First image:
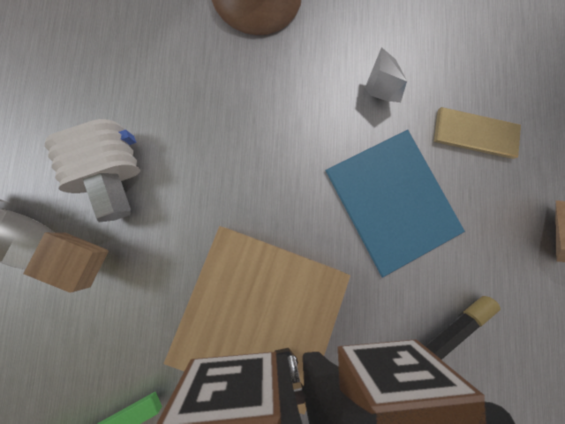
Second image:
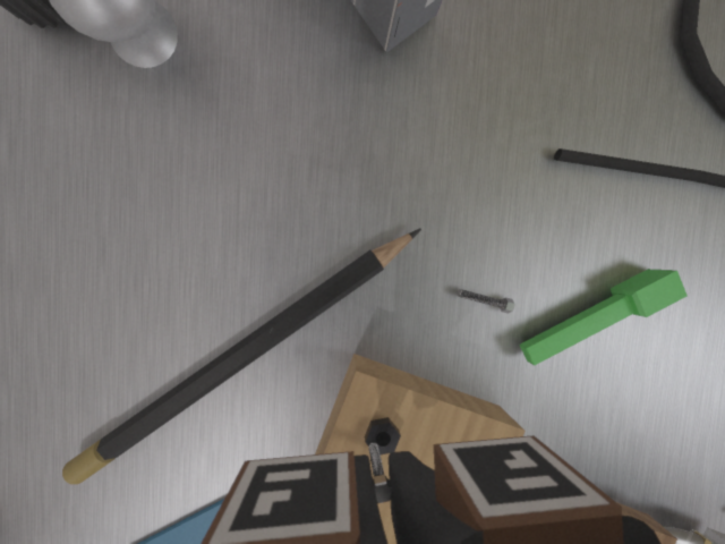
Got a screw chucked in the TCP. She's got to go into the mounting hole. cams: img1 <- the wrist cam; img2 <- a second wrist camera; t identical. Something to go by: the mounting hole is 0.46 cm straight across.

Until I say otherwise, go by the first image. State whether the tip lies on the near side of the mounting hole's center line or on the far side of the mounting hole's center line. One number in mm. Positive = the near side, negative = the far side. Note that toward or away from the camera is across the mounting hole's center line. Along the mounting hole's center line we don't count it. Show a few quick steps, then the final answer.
The first image: tip at (291, 358), mounting hole at (284, 365)
The second image: tip at (373, 447), mounting hole at (383, 439)
Let g be the gap along the axis, d the offset away from the first image's camera, and s the offset to the right in the first image
s ≈ 3.2 mm
In the first image it looks -1.6 mm out along the axis: 0.45 g + 0.89 d - 0.03 s = -1.6
In the second image it looks 1.5 mm out along the axis: 0.54 g - 0.84 d - 0.05 s = 1.5
Solving: g = 0.2 mm, d = -1.8 mm
Final answer: +1.8
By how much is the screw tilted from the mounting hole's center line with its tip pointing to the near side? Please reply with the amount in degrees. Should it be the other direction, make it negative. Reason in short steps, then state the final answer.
If it were straight, the screw would be seen about 26° from end-on
It's seen about 31° from end-on
Its rear end leans 31 - 26 = 5° to the far side, so its tip points to the near side
Final answer: +5
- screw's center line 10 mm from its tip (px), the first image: (294, 376)
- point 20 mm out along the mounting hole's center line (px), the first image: (289, 401)
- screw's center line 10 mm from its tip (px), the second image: (377, 468)
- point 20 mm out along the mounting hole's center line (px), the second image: (395, 491)
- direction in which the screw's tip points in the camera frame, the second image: [-0.06, 0.02, 1.00]
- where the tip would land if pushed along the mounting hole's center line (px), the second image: (373, 447)
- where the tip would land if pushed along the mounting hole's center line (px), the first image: (291, 358)
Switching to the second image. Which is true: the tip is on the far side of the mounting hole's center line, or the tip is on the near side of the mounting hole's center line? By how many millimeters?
1.7 mm to the far side
